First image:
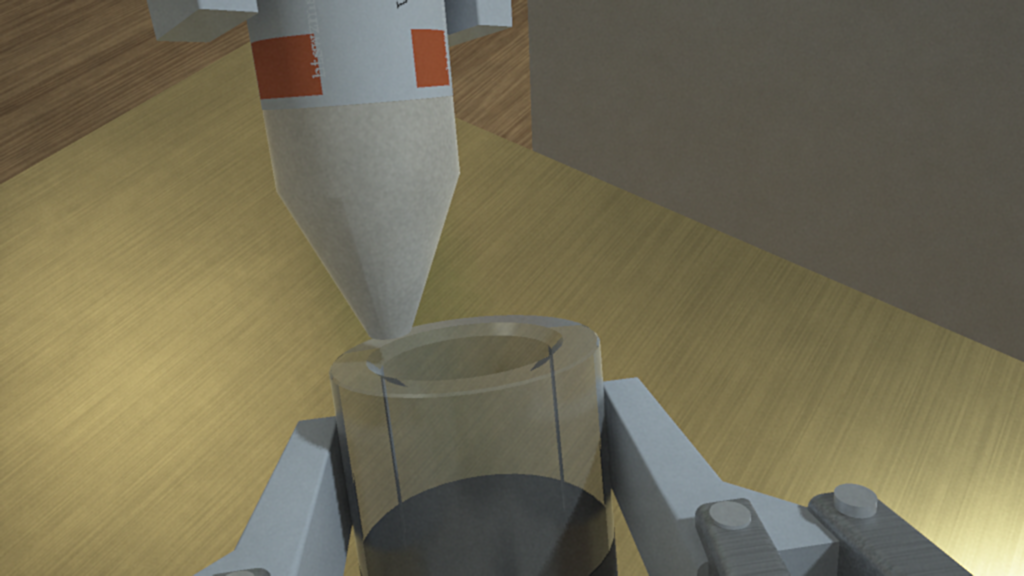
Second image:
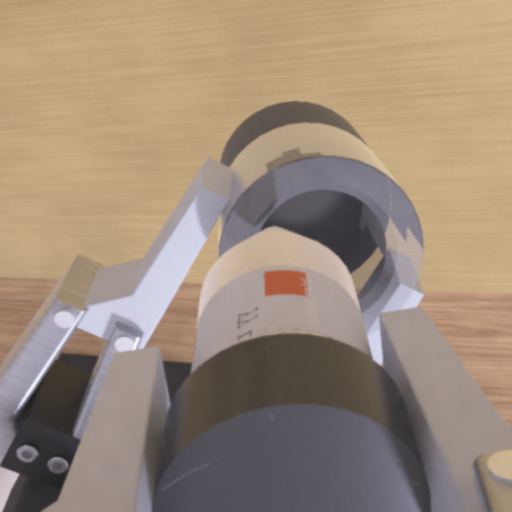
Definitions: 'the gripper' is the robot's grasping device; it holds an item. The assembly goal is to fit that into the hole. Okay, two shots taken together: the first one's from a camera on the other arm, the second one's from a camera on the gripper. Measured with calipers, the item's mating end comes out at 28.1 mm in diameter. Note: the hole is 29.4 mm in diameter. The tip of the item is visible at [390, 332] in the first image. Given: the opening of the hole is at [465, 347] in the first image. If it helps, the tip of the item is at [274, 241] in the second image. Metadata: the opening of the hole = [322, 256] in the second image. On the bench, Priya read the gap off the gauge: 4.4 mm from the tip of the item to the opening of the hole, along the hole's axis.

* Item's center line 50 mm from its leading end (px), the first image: [347, 10]
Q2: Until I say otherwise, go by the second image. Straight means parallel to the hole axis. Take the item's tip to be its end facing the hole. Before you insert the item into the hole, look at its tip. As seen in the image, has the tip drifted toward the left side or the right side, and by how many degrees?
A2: The right side, 4 degrees
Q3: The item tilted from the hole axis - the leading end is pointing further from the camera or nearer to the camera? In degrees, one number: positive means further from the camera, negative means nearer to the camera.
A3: -5
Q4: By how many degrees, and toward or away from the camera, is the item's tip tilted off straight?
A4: 5 degrees, toward the camera.
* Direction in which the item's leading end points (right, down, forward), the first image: [0.07, 0.95, 0.29]
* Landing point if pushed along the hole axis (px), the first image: [393, 357]
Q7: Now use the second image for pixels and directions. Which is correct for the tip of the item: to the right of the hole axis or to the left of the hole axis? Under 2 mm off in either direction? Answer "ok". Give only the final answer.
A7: Left
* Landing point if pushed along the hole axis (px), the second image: [272, 234]
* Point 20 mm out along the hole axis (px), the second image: [335, 294]
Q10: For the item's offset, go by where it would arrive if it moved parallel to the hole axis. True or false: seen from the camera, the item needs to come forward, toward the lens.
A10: False
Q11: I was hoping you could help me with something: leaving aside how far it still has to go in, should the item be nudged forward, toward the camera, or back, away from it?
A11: back
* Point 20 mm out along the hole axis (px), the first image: [451, 230]
